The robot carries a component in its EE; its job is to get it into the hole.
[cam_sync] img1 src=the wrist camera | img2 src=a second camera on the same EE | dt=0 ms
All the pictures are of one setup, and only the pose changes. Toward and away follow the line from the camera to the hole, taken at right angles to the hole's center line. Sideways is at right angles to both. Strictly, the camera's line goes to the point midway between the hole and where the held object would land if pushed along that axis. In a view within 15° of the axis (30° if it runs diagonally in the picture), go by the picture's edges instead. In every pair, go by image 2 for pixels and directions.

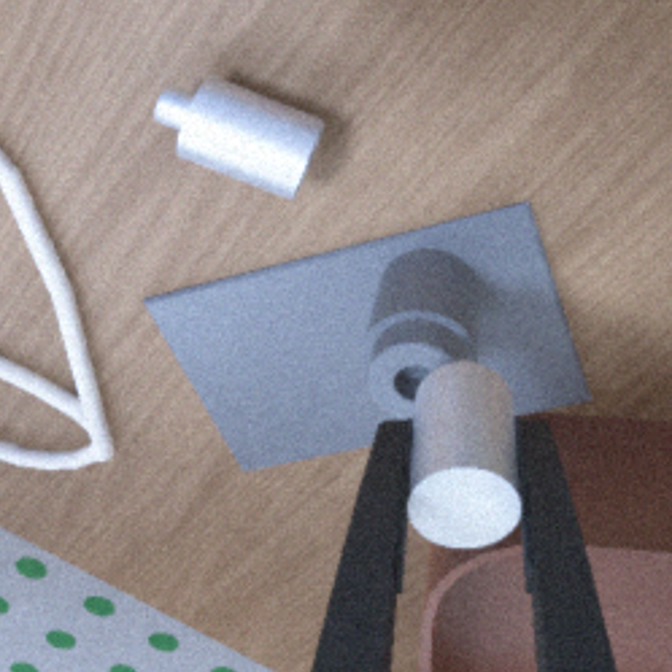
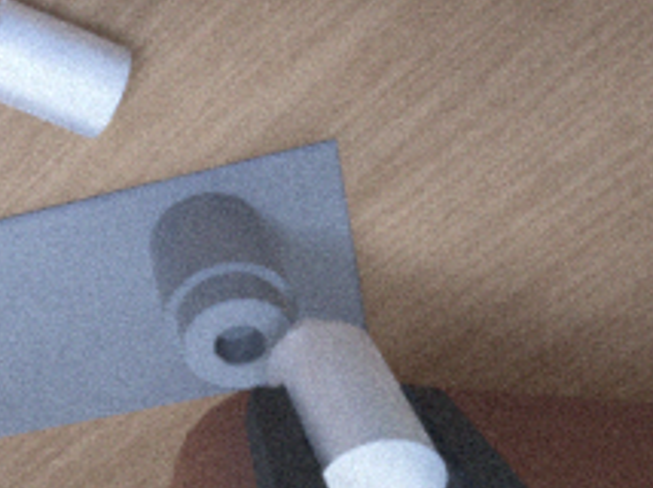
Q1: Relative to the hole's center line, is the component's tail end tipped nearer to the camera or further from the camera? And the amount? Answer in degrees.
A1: further, 1°

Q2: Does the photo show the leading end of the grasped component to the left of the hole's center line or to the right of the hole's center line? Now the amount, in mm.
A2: right, 11.0 mm

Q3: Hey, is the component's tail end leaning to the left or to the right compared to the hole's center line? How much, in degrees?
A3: right, 2°

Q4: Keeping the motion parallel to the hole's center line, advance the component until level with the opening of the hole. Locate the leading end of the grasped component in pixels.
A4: (301,321)

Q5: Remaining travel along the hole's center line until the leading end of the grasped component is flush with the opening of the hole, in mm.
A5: 3.6 mm

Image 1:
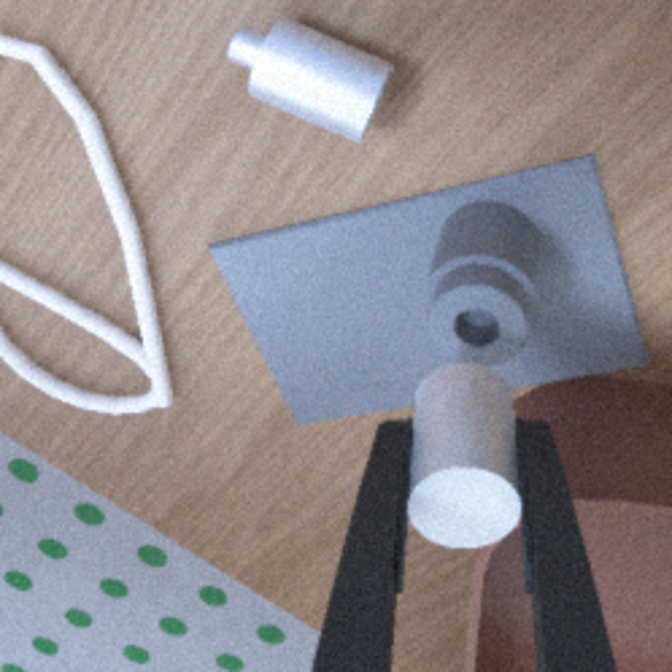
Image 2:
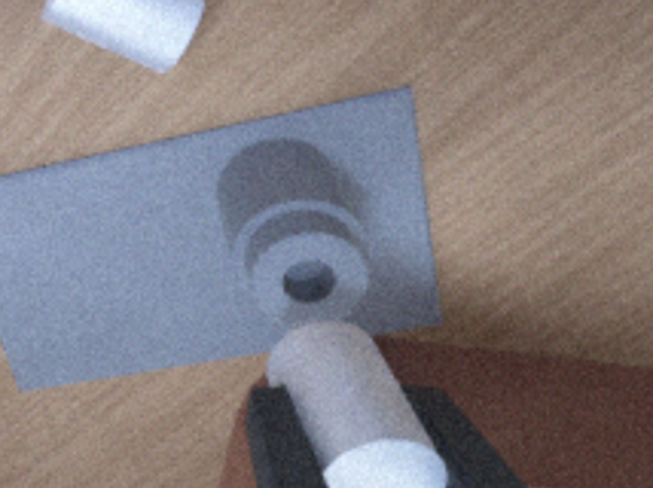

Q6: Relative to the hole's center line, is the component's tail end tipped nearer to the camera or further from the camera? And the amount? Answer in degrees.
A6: further, 3°

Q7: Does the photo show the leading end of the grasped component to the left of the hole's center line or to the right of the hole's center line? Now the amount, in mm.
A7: left, 3.1 mm

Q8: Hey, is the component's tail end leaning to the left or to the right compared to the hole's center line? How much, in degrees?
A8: right, 6°

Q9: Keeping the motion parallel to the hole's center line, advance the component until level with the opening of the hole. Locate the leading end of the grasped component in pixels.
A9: (296,302)

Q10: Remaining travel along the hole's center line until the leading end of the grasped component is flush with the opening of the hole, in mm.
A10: 8.8 mm

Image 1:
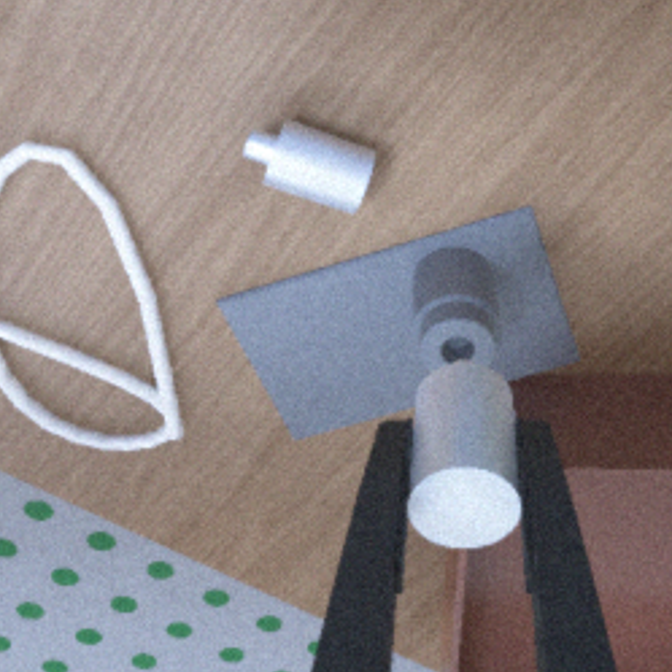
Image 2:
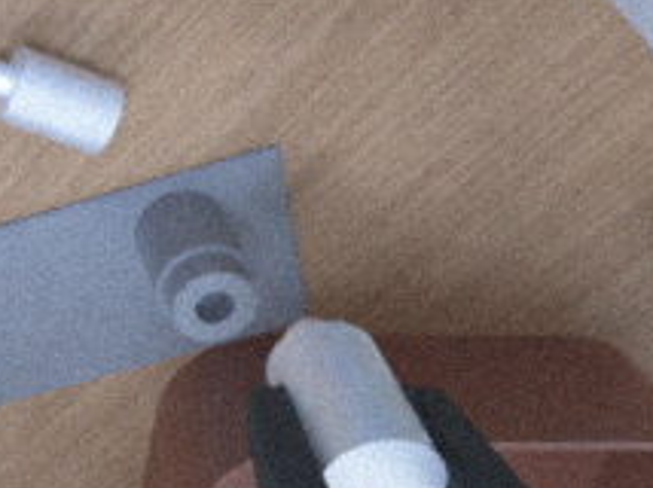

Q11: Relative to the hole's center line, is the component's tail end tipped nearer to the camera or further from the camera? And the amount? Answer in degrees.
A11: nearer, 2°

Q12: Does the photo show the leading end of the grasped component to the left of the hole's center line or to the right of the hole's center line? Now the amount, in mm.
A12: right, 13.3 mm

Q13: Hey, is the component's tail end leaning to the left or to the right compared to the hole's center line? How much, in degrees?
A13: left, 2°

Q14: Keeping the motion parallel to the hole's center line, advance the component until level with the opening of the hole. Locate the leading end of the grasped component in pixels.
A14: (229,195)

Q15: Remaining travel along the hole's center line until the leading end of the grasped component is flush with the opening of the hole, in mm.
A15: 44.0 mm

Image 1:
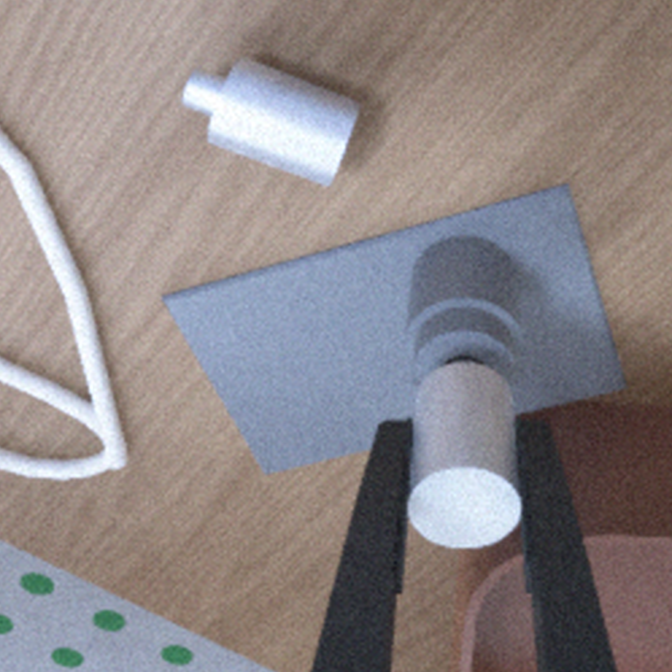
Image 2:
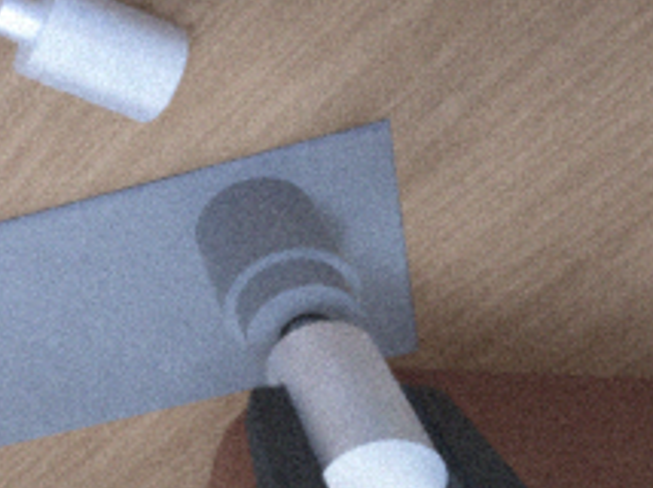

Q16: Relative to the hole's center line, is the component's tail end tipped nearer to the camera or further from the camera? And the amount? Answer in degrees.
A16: 0°

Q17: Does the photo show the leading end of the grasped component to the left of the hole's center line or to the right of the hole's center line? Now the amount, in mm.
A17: 0.0 mm

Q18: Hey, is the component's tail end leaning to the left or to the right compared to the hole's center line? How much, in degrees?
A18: 0°

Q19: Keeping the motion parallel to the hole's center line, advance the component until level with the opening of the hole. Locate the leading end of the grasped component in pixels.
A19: (307,335)

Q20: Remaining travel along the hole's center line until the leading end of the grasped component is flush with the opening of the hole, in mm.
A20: 0.2 mm

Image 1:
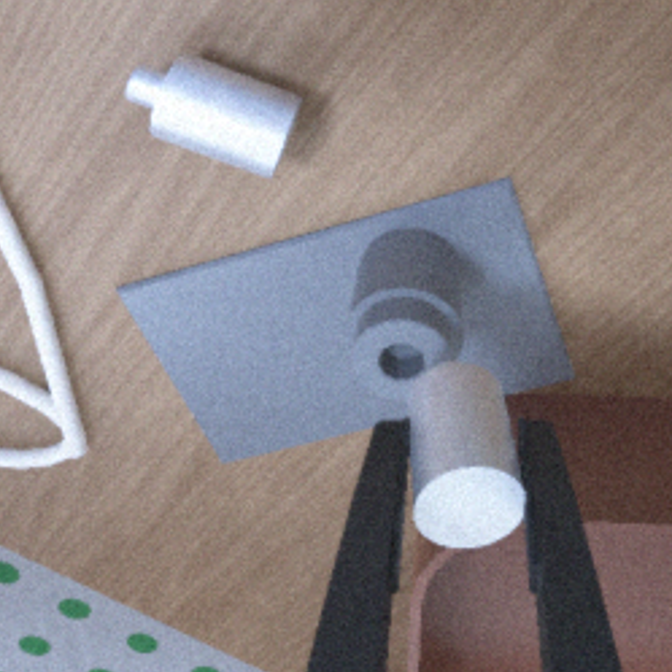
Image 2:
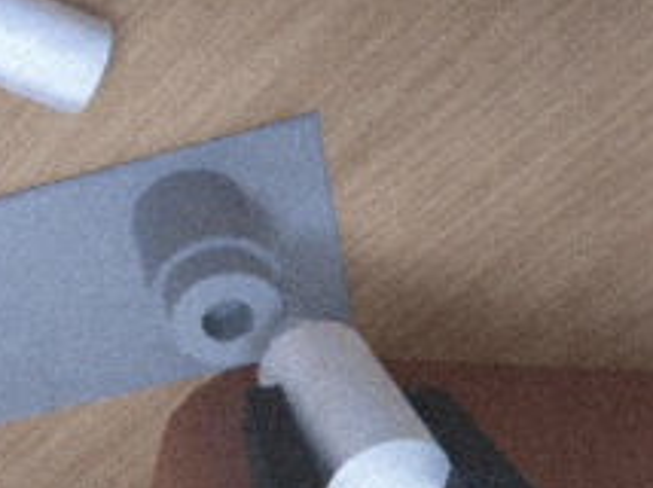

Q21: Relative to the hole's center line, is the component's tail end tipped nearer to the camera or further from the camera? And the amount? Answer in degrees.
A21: further, 3°

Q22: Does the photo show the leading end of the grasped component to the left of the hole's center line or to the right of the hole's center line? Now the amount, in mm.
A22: right, 9.0 mm

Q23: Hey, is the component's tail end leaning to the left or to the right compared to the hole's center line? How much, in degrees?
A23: right, 6°

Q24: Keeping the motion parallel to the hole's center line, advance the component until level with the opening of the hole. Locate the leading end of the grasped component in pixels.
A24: (286,319)

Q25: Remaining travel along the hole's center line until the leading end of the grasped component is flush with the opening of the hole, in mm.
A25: 4.2 mm
